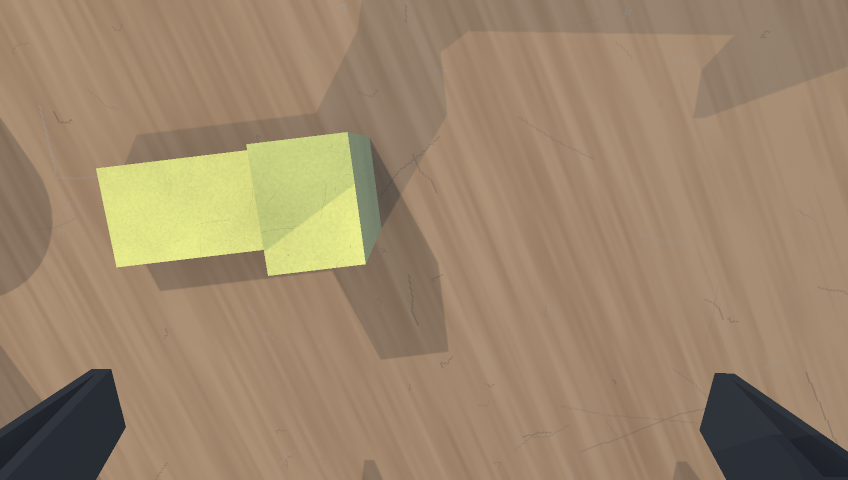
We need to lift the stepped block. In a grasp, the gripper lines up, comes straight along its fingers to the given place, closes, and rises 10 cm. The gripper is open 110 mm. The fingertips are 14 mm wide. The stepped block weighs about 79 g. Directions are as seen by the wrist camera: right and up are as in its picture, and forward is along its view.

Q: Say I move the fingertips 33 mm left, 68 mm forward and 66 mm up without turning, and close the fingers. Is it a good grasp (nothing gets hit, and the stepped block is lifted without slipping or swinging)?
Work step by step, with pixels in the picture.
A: Open fingertips: [130, 120] and [490, 124]
Their height above the table: 25 mm
Way in: clear.
The fingers overlap it by 42 mm from their tips.
Width at the pads: 26 mm
Once gripped, the pads press on it head-on.
Weight: about 79 g
Center of mass: [275, 199]
The pads can hold that.
Answer: Yes
